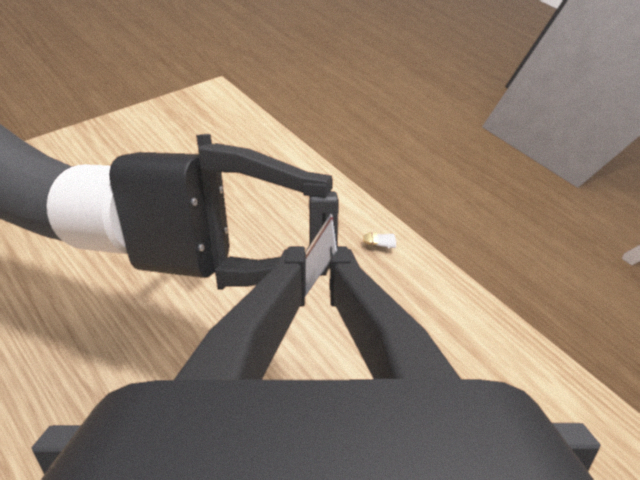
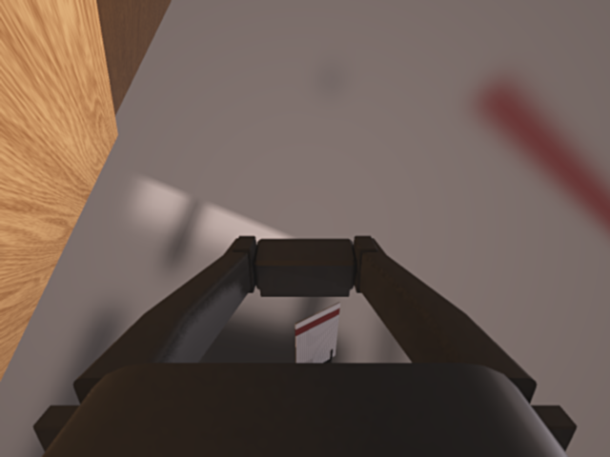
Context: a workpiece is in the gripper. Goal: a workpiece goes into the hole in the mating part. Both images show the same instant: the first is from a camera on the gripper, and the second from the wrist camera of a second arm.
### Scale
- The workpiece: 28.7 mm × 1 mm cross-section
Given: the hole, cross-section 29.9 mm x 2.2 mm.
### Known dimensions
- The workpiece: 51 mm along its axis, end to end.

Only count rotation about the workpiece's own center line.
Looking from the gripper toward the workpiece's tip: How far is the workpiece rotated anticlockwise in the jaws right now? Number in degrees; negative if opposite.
-31

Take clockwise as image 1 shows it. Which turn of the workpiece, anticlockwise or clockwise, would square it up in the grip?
Anticlockwise

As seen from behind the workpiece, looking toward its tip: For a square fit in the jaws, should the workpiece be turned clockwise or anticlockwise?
Anticlockwise
